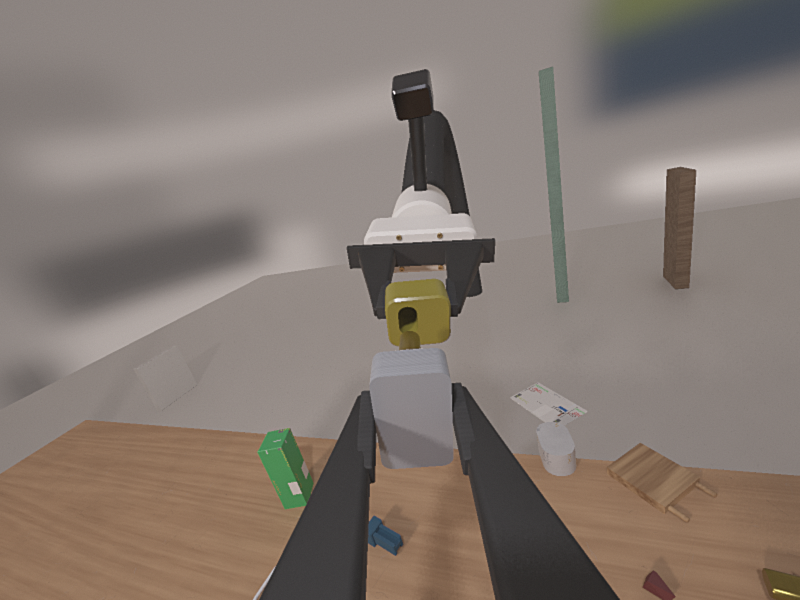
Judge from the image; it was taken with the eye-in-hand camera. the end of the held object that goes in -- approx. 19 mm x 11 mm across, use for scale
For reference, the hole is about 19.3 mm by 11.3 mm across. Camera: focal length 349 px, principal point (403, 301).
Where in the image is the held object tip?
(410, 345)
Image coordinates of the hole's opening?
(408, 320)
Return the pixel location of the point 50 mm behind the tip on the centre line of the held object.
(413, 414)
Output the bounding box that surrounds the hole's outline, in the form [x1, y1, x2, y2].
[397, 306, 418, 334]
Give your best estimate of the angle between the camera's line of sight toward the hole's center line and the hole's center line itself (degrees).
33°
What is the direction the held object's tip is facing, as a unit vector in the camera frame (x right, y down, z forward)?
[-0.01, -0.45, 0.89]
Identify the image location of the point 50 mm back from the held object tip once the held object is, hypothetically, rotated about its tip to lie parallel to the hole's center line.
(417, 419)
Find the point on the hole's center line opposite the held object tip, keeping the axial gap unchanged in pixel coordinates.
(410, 342)
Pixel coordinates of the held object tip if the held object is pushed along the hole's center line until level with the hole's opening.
(407, 323)
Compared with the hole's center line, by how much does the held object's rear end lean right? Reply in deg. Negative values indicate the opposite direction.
-2
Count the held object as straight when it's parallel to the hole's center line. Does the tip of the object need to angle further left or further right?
Further left
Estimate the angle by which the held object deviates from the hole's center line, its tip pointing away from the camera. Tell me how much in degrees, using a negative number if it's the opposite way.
3
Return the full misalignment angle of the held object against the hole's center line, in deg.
4°
